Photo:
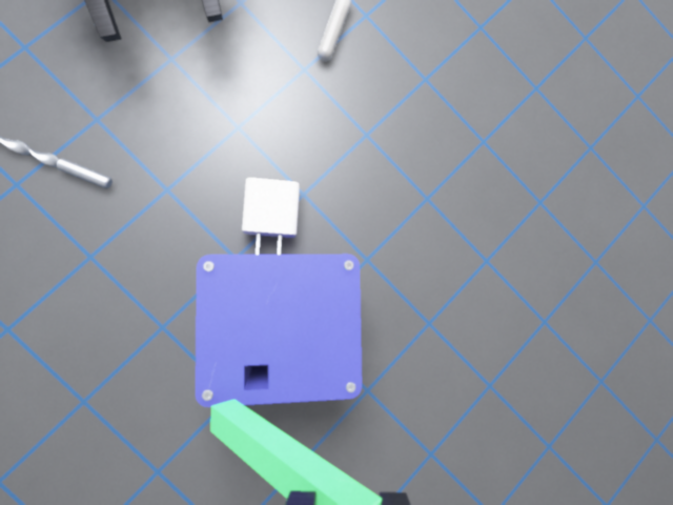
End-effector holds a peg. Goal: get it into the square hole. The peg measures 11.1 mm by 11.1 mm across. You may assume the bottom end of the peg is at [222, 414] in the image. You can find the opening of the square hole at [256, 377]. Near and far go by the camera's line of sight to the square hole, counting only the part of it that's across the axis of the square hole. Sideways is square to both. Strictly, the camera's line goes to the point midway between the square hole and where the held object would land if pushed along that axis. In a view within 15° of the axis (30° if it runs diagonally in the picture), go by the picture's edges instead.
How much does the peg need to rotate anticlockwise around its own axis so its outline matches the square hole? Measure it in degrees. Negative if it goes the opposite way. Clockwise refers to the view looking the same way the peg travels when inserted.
0
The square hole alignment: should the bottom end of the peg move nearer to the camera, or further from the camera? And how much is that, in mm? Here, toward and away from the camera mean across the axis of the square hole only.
Nearer, 18.9 mm
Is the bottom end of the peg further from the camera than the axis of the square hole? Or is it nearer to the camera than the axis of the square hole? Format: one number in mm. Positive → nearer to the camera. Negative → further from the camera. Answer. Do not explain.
-18.9
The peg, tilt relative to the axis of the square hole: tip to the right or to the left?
Left
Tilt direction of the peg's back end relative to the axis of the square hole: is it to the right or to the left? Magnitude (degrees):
Right, 35 degrees
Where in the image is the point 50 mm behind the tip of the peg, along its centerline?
[288, 465]
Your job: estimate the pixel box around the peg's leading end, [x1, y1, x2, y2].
[211, 400, 233, 429]
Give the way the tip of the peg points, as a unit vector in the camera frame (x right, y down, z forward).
[-0.68, -0.05, 0.73]
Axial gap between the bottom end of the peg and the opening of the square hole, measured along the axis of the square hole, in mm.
Can't tell exactly when looking along the axis: about 0 to 15 mm. A look from the side would settle it.
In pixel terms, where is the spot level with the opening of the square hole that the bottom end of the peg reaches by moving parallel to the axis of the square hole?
[224, 411]
